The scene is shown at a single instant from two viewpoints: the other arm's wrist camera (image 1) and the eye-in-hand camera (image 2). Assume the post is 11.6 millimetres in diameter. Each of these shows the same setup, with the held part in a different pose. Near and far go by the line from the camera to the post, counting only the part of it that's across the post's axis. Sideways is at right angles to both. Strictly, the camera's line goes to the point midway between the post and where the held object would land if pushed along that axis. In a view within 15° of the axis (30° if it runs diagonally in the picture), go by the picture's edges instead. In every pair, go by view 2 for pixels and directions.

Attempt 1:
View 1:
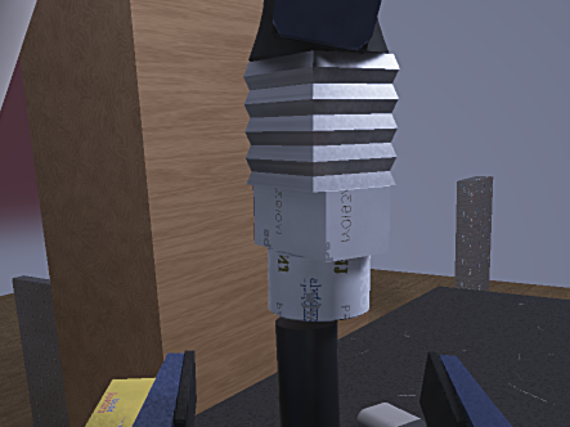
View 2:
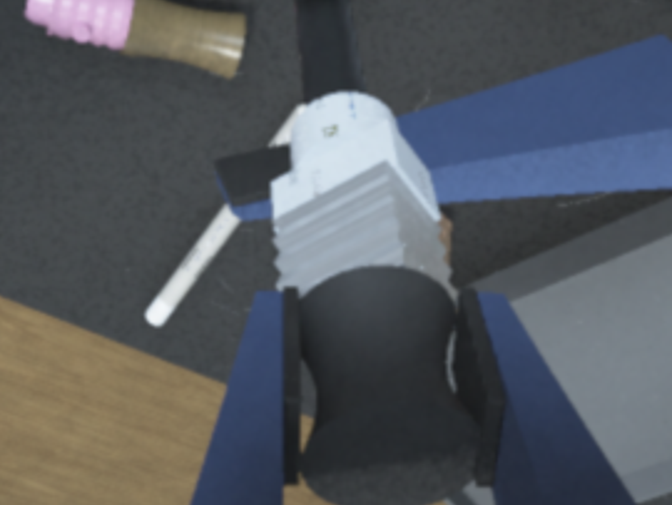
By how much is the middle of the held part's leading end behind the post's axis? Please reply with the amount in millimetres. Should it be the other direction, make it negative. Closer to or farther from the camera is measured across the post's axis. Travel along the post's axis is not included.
-2.3
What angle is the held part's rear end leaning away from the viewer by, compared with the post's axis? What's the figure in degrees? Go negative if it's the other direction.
-2
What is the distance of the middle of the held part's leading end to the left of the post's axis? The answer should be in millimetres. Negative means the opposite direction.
-0.5
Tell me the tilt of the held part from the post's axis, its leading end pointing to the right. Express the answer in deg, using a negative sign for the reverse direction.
0
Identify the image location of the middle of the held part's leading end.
(343, 136)
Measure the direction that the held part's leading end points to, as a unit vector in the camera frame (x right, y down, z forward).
[-0.05, -0.66, 0.75]

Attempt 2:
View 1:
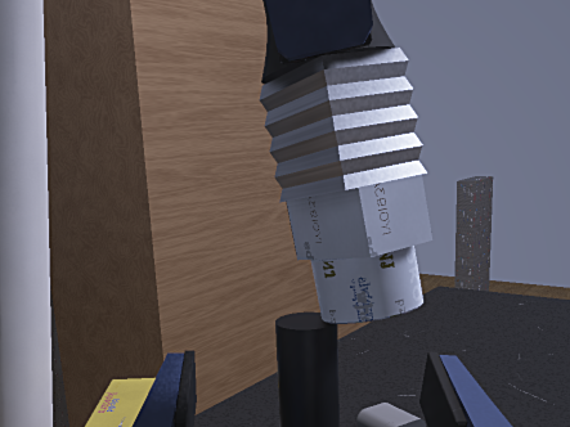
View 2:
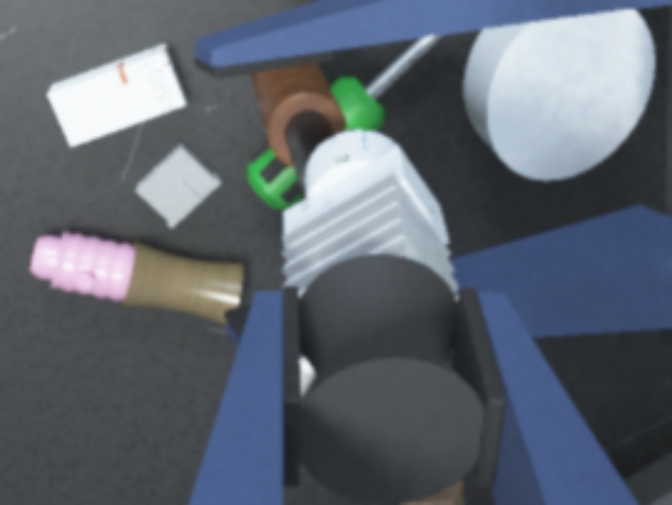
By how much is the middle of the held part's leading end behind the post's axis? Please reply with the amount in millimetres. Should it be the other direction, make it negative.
-10.7
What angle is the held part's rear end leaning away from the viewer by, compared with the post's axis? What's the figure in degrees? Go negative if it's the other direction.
6
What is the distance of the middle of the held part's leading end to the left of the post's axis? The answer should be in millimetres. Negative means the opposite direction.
-5.6
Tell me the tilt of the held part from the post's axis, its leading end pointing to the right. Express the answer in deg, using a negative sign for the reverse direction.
8
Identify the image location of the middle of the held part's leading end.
(357, 177)
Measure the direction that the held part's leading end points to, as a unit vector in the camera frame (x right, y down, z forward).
[0.00, -0.50, 0.87]

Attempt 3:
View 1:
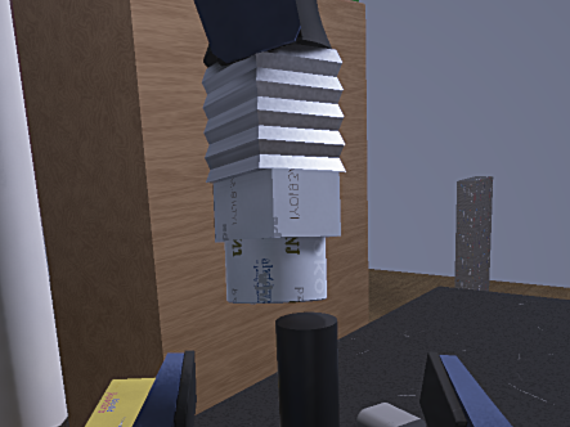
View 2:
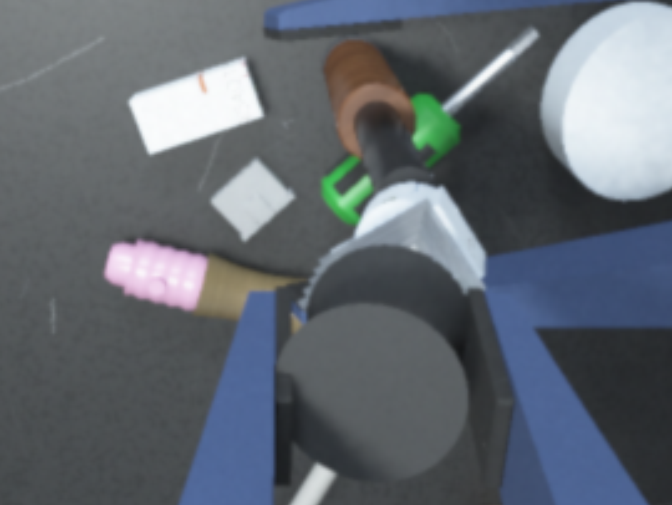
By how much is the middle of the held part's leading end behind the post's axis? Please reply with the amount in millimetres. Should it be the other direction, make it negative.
5.0
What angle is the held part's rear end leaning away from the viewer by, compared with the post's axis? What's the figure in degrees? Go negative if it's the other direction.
-5
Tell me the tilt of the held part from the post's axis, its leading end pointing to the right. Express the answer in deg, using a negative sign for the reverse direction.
10
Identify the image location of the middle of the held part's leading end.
(412, 232)
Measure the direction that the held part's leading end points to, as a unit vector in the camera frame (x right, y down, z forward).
[0.19, -0.27, 0.94]

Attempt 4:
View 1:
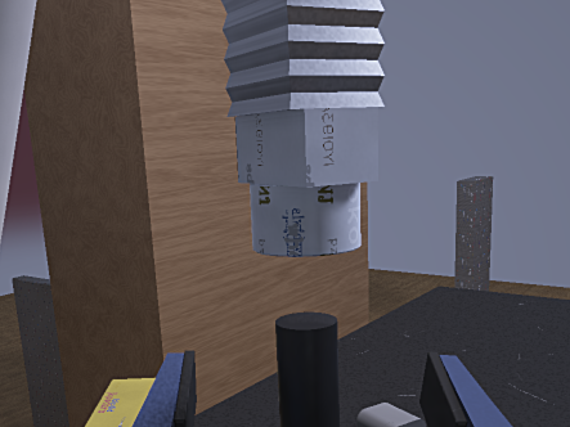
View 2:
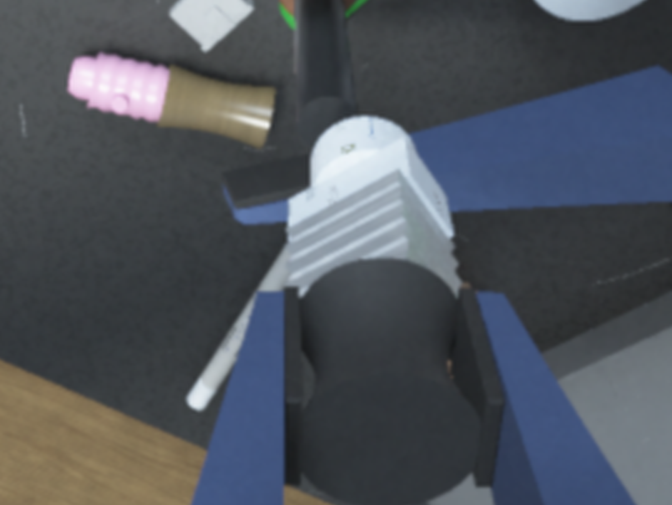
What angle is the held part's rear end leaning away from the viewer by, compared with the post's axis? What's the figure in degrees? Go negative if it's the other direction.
0
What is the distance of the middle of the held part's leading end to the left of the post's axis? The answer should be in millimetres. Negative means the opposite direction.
-5.9
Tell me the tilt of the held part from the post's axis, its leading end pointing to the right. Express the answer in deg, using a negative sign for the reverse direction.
1
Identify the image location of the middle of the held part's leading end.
(364, 162)
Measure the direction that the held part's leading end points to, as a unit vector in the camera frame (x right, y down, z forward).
[0.02, -0.56, 0.83]

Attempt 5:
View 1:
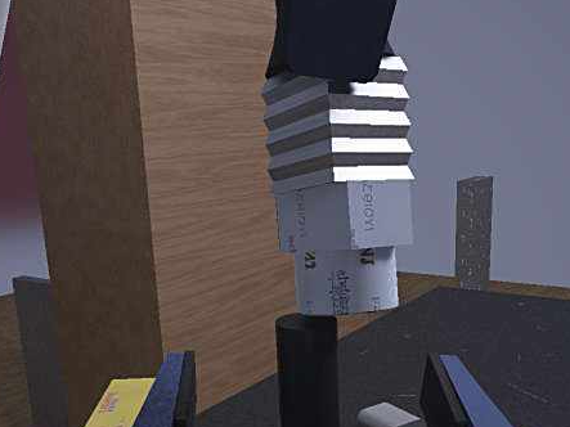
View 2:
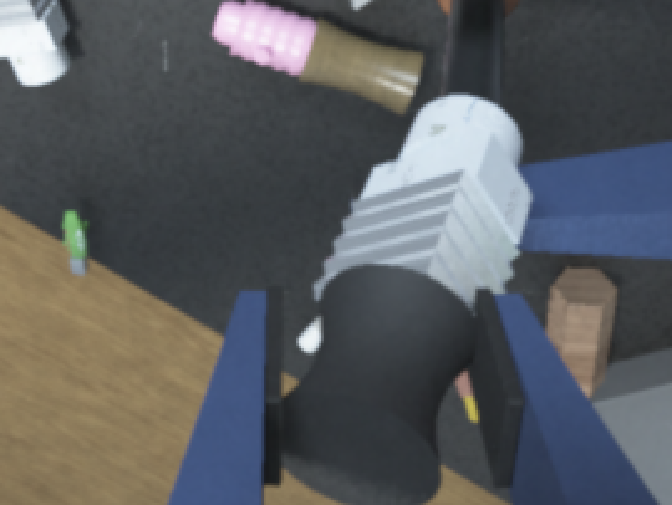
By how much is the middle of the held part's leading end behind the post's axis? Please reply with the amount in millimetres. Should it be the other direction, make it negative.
-7.7
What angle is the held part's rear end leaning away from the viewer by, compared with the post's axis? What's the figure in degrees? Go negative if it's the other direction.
2
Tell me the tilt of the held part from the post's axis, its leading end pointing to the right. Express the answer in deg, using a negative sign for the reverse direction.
10
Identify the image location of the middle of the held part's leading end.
(466, 139)
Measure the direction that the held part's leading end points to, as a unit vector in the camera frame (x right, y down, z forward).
[0.34, -0.64, 0.69]

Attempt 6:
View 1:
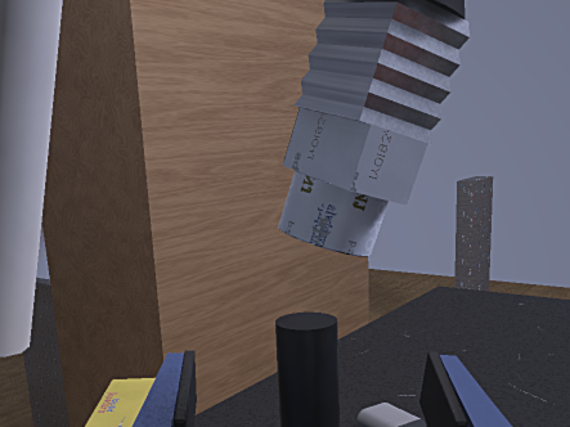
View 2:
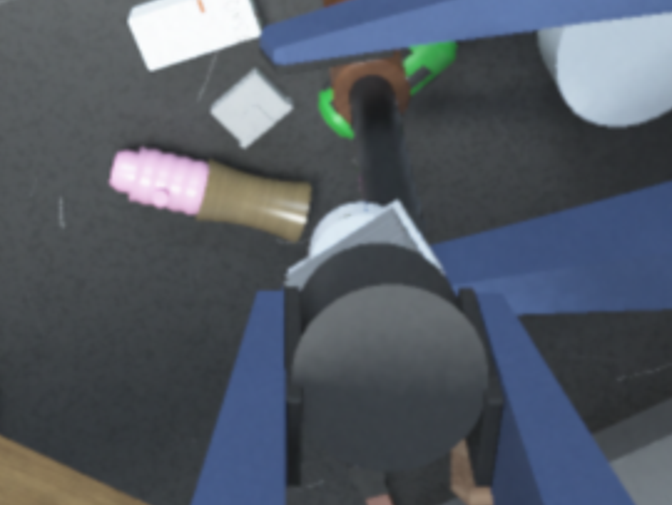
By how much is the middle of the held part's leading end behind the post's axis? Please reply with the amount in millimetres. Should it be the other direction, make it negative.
-5.1
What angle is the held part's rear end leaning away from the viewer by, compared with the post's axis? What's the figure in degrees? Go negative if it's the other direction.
-19
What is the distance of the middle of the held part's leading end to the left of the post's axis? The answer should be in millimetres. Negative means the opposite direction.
7.0
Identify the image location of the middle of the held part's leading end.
(360, 252)
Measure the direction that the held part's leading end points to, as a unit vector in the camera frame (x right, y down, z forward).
[0.02, -0.19, 0.98]
